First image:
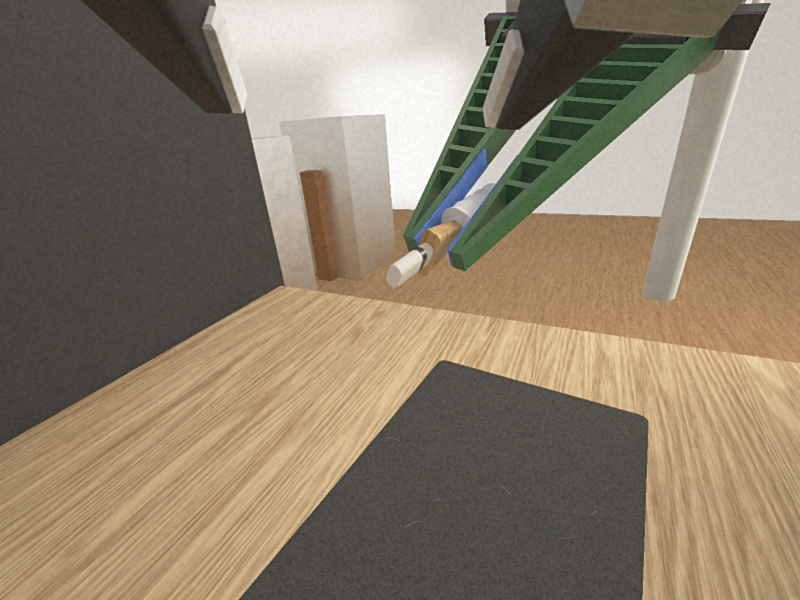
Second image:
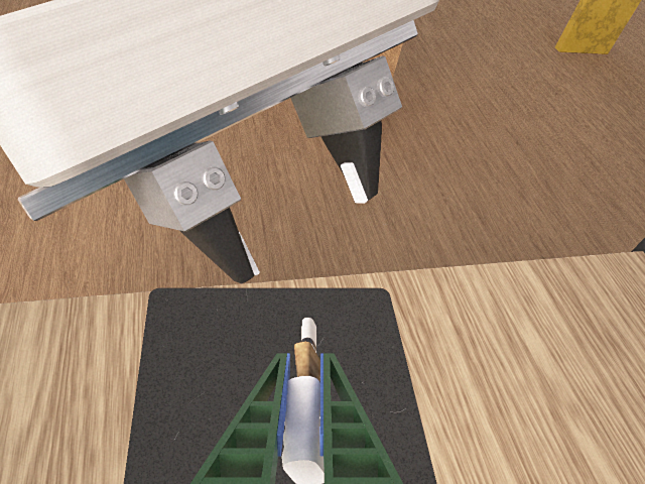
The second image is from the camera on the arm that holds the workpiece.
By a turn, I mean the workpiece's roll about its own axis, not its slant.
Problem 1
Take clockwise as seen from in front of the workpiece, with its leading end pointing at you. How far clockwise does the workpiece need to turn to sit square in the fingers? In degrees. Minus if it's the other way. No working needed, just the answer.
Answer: -18.6
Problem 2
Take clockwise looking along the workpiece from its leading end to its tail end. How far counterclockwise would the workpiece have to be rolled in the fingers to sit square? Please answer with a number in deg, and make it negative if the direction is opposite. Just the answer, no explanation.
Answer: 18.6
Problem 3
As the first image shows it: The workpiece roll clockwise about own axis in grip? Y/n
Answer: yes
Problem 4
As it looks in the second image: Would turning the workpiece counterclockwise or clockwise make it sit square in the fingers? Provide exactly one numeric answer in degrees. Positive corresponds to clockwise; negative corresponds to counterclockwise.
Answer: 18.6
